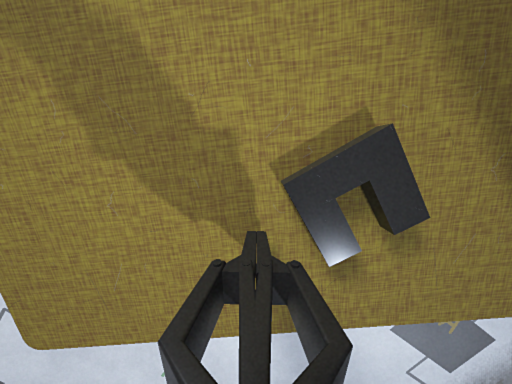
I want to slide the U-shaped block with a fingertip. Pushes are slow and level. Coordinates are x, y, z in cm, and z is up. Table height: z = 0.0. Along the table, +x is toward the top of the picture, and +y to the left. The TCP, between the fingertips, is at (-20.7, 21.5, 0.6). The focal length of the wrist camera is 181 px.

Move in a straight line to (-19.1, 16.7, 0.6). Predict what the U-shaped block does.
It slides, and turns counterclockwise by about 10° (seen from above).
